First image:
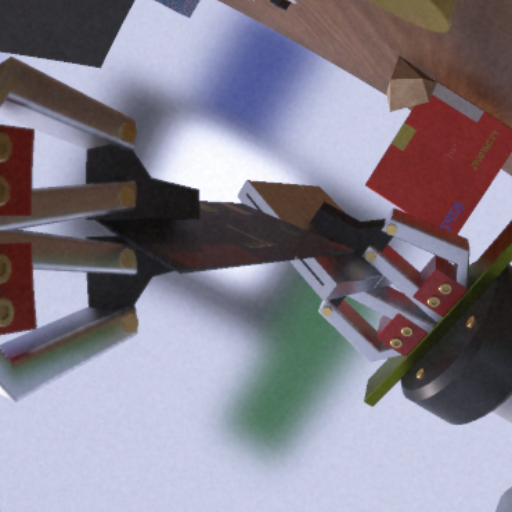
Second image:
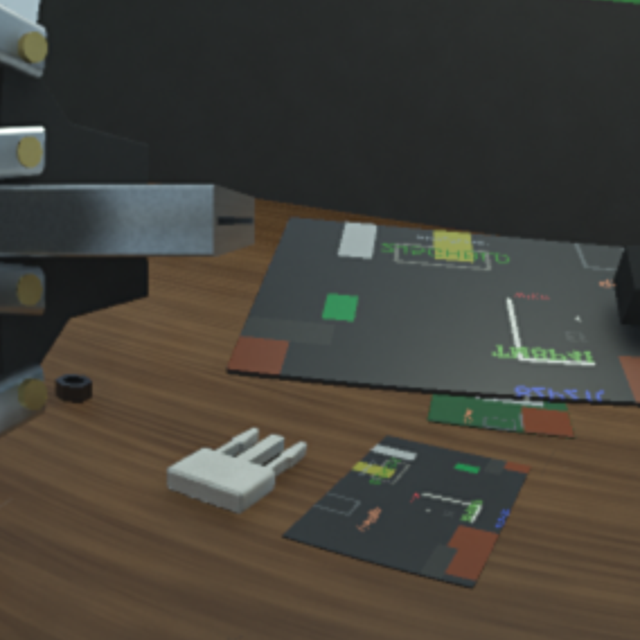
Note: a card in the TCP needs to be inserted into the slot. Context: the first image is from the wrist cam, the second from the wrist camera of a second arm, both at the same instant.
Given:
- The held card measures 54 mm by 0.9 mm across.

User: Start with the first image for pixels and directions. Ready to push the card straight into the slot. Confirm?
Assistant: Not yet. Swing the card's rear end 8° further from the camera, pivoting on its tip. Roll it 22° clockwise, as seen from its rear end. Move the card 4 mm toward the bottom of the picture and 10 mm further from the camera. Then push it straight in.

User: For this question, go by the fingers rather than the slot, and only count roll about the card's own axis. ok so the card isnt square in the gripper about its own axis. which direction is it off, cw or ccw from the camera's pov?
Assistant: cw

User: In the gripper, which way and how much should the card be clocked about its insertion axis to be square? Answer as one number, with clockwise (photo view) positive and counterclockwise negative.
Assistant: -20°
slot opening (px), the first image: (282, 237)
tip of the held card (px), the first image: (293, 226)
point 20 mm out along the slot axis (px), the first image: (247, 238)
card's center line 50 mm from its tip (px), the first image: (205, 227)
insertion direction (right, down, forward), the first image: [0.50, -0.03, 0.86]
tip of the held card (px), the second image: (262, 281)
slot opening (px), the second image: (238, 220)
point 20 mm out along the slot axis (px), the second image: (359, 220)
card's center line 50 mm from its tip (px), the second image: (571, 308)
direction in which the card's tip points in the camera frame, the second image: [-0.99, -0.09, -0.05]
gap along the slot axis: 4 mm
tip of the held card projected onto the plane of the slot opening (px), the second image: (236, 281)
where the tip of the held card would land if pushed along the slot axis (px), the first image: (300, 225)

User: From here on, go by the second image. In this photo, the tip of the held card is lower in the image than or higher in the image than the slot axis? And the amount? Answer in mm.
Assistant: lower, 10 mm

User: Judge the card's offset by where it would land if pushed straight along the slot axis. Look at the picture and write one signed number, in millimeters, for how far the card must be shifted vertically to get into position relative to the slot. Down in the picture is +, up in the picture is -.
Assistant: -10 mm
